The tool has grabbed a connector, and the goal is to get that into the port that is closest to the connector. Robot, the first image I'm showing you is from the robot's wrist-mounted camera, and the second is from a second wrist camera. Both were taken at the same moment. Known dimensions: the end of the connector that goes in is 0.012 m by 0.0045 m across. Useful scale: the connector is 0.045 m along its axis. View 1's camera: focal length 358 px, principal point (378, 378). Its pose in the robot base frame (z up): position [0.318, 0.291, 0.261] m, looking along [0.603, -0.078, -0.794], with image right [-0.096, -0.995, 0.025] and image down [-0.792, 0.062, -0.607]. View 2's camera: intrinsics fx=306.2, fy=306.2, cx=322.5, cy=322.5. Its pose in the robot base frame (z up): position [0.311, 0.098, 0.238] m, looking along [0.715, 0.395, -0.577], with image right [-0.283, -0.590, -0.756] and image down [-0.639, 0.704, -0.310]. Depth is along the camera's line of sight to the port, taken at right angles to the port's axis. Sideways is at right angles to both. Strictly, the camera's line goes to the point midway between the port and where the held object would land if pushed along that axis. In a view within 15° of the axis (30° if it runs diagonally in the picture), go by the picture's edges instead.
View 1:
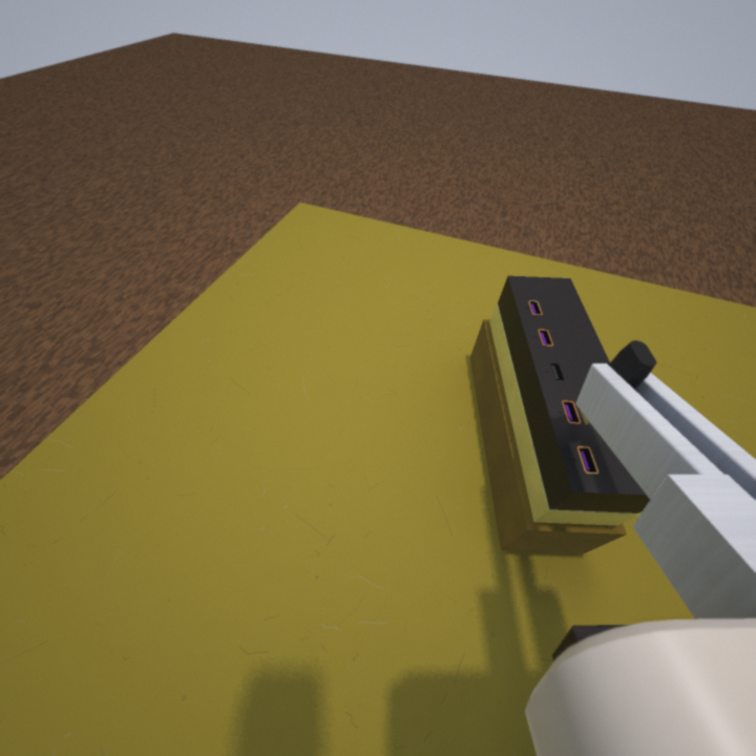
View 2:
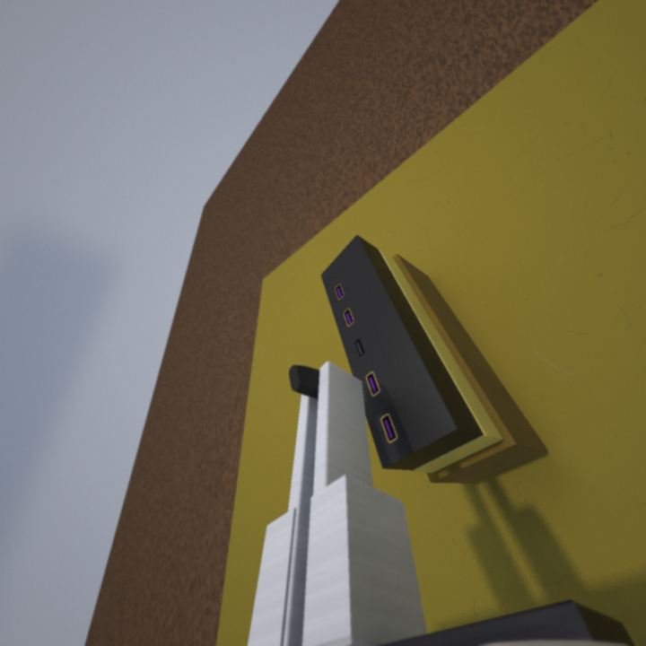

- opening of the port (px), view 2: (372, 383)

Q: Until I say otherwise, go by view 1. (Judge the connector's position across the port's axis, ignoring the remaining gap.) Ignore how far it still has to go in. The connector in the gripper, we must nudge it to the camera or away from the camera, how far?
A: Away from the camera, 7.2 mm.

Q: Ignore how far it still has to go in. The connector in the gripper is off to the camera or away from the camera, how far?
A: To the camera, 7.2 mm.
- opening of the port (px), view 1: (571, 411)
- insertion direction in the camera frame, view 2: [0.76, 0.31, 0.58]
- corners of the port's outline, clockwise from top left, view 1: (562, 401), (572, 402), (579, 422), (569, 422)
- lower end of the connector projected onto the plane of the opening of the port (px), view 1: (574, 427)
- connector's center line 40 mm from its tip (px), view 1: (635, 361)
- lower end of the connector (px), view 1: (585, 414)
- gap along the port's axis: 12.0 mm
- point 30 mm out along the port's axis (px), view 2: (334, 372)
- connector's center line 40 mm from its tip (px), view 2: (303, 379)
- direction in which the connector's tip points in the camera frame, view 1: [-0.02, 0.61, 0.79]
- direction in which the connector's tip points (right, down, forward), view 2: [0.76, 0.31, 0.58]
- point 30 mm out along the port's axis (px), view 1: (600, 377)
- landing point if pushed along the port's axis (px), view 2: (376, 398)
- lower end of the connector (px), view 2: (362, 394)

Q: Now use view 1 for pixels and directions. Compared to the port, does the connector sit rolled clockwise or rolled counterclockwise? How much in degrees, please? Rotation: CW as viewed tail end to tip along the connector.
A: counterclockwise, 3°
